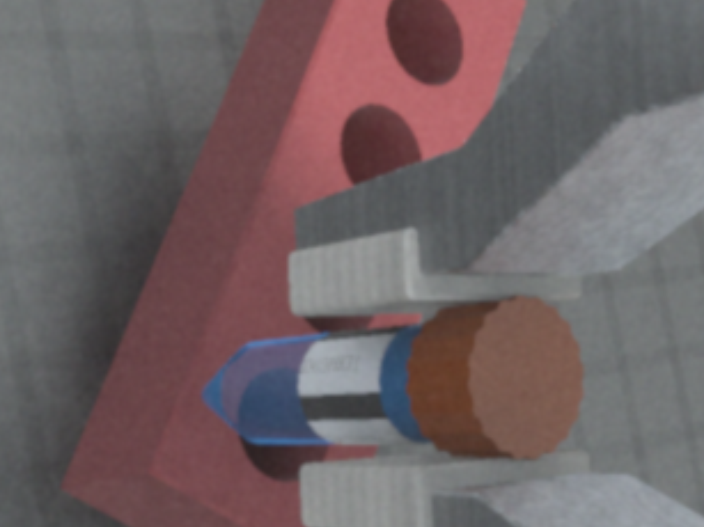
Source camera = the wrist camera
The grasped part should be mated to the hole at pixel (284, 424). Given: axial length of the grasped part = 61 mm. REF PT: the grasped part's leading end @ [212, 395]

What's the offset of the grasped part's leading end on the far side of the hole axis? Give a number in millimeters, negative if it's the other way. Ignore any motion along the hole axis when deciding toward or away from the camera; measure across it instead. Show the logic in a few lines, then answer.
Tip at [212, 395], hole at [284, 424]
Gap along the axis ≈ 3.3 mm
Pushed straight in, it lands at [199, 398]
Its miss has a component of 77.0 px towards the camera
Scale that way ≈ 5.43 px/mm
Offset = 77.0 / 5.43 = 14.2 mm
Answer: -14.2
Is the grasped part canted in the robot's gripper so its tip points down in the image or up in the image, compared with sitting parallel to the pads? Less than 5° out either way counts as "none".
none
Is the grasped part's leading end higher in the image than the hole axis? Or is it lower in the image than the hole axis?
Higher
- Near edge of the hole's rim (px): [238, 435]
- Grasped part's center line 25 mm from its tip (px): [319, 389]
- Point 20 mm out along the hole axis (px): [369, 407]
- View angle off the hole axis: 37°
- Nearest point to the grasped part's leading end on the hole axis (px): [297, 422]
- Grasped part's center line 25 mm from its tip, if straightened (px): [317, 368]
